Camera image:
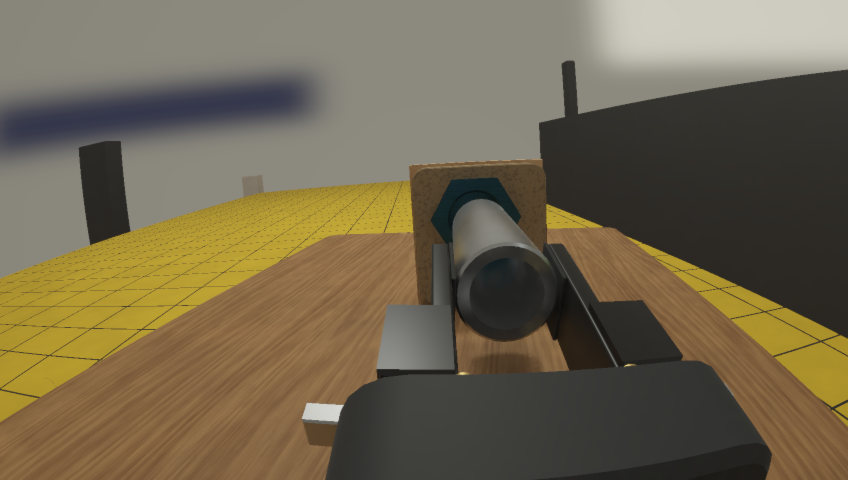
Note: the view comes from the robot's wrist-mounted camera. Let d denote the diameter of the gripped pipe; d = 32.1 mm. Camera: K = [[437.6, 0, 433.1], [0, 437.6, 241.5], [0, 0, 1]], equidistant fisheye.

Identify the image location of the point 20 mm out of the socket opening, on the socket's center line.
(479, 223)

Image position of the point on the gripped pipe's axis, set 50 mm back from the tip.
(488, 247)

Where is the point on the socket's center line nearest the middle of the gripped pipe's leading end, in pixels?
(484, 231)

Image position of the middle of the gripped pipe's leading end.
(481, 227)

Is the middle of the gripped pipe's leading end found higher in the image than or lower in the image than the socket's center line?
Higher

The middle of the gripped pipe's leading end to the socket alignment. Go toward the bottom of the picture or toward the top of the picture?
Down

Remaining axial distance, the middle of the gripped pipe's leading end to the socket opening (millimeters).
Can't tell exactly from nearly end-on: about 22 to 52 mm. A look from the side would settle it.

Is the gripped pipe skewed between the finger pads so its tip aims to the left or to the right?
Right

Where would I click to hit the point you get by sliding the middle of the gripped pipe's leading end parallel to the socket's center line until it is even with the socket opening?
(473, 215)

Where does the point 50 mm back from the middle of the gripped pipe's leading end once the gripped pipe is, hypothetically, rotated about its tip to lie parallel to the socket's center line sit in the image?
(492, 246)

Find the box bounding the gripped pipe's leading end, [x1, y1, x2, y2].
[452, 199, 509, 255]

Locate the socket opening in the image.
(476, 218)

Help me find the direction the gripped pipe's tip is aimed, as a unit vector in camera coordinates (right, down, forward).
[0.04, -0.21, 0.98]
